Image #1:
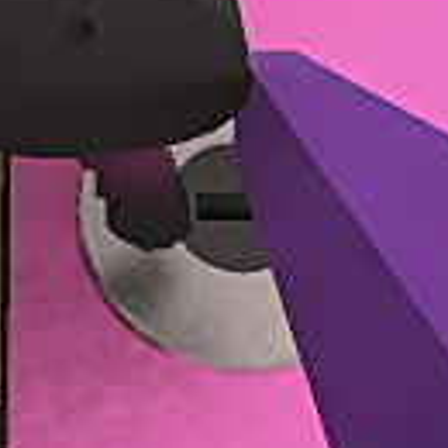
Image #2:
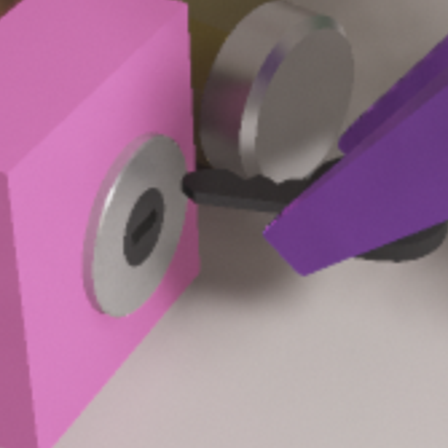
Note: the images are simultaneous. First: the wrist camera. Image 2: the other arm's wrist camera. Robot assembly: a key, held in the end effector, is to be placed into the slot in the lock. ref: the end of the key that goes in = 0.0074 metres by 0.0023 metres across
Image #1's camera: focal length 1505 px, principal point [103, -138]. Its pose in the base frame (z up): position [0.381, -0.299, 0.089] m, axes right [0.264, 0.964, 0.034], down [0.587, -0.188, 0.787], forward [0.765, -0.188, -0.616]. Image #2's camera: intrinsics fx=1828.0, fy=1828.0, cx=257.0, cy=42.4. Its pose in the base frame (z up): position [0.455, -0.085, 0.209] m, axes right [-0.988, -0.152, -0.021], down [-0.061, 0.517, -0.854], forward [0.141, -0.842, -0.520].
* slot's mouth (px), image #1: [237, 206]
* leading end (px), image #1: [156, 238]
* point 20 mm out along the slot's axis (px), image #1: [265, 103]
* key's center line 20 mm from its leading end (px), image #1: [117, 138]
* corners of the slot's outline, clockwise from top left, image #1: [195, 192], [277, 191], [281, 219], [197, 220]
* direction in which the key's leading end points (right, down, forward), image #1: [0.19, 0.60, 0.78]
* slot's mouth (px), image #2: [144, 227]
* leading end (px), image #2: [183, 182]
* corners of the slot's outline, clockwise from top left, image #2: [155, 206], [156, 220], [132, 247], [131, 233]
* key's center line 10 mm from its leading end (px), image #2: [241, 189]
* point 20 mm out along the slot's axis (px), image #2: [252, 259]
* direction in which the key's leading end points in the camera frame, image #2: [-0.97, -0.10, 0.20]
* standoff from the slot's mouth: 3.0 mm
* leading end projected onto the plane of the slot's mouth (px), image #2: [167, 178]
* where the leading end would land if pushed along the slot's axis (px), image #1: [154, 251]
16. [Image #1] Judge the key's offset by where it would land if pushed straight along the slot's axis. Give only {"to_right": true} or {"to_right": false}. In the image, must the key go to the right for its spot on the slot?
{"to_right": true}
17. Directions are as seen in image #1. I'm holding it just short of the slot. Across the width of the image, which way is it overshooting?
To the left.
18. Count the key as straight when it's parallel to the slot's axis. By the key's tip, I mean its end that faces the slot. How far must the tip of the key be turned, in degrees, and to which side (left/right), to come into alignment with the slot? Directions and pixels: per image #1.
13 degrees, left
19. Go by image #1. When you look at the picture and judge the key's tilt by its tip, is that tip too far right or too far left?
The tip is too far right.
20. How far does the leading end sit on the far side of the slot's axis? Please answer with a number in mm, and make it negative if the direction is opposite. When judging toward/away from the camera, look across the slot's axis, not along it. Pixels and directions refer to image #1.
-6.6
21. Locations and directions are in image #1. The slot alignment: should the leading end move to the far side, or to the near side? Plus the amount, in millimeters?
6.6 mm to the far side
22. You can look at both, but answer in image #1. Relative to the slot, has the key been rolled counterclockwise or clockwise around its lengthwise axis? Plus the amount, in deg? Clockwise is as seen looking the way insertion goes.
0 degrees
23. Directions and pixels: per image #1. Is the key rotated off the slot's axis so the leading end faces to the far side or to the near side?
far side
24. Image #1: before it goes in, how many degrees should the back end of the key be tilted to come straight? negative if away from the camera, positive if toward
-4°
